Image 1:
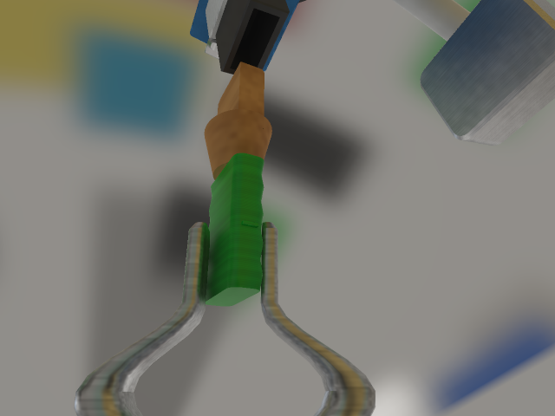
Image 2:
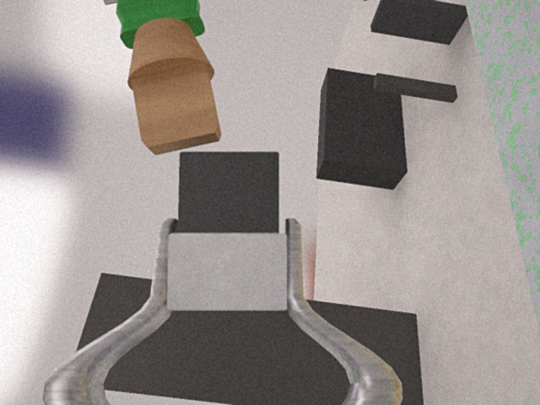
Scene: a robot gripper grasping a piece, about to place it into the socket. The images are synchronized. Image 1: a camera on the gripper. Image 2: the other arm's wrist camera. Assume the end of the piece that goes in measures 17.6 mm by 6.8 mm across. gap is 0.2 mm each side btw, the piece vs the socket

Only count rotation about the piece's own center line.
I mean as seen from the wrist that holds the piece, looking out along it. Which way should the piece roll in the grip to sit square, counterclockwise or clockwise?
Counterclockwise
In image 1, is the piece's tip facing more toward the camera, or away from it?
Away
